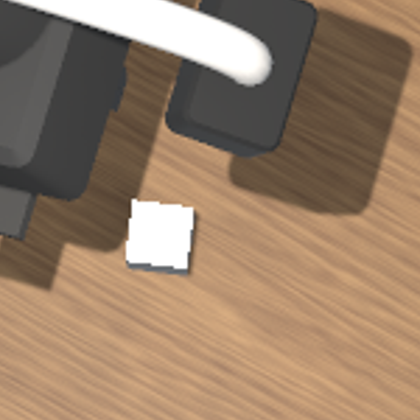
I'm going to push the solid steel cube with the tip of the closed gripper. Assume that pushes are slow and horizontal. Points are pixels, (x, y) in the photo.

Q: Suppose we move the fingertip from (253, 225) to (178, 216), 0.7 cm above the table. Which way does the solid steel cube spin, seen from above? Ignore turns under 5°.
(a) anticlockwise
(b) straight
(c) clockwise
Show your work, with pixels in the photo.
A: In the photo, it goes mostly left.
The center of mass is at (160, 238).
The push's line passes above the center of mass.
Pushing left, above the center of mass, turns it counterclockwise.
Answer: a
